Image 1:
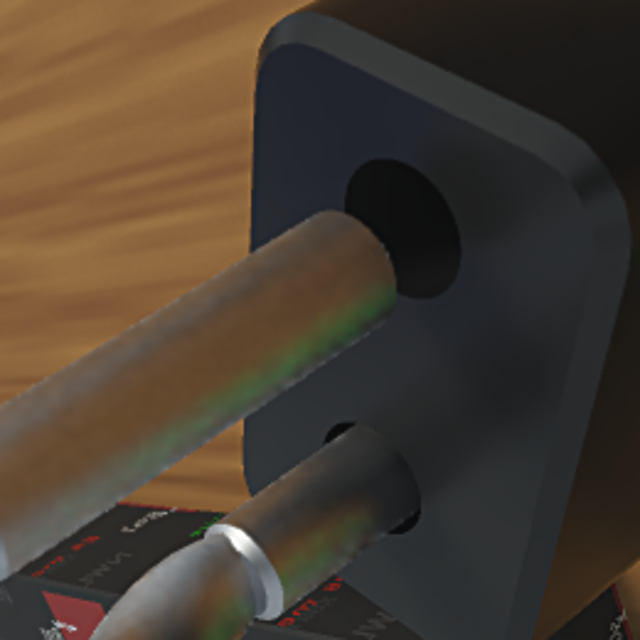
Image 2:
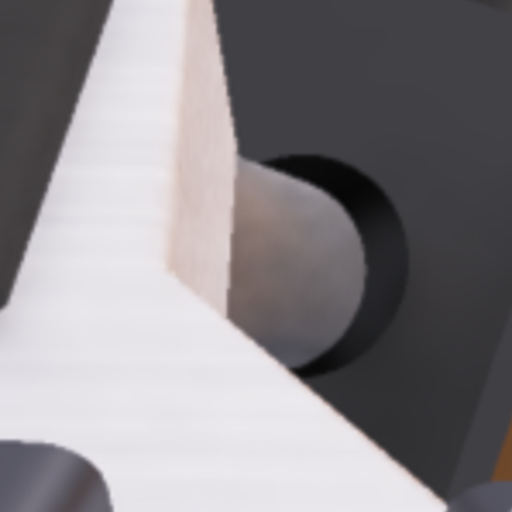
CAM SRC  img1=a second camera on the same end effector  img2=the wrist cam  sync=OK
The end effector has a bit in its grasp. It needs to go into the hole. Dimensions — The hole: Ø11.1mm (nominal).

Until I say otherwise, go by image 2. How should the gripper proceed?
Move the bit 0.8 mm up in the image. Then slide it straight in.
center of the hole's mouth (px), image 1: (401, 230)
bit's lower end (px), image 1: (356, 265)
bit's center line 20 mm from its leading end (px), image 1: (150, 397)
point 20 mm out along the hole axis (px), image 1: (204, 355)
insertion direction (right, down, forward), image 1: [0.74, -0.52, 0.42]
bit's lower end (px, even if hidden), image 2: (273, 275)
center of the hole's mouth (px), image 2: (298, 265)
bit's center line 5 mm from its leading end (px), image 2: (251, 270)
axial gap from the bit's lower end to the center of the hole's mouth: 5.7 mm
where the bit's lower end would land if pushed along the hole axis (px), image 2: (297, 281)
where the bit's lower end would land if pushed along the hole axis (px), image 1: (408, 231)
